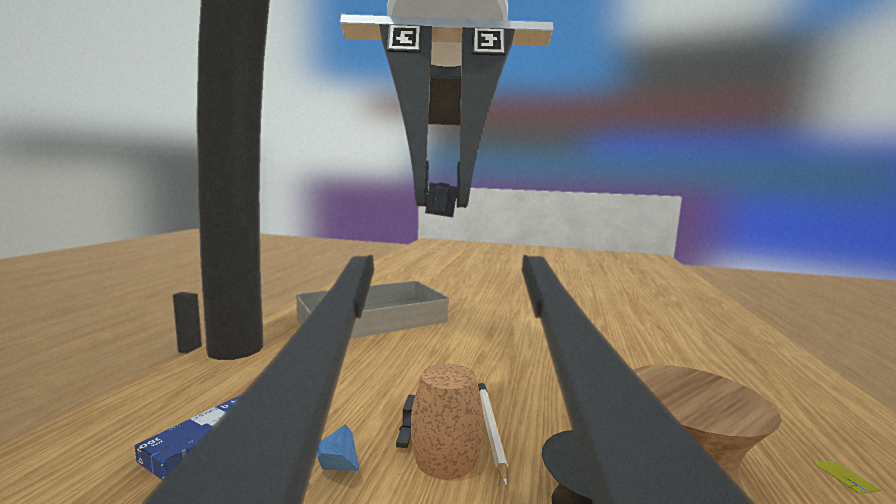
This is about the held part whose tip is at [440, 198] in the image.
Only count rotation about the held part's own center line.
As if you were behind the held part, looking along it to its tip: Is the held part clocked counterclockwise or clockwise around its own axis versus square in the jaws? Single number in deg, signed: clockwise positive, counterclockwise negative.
-7
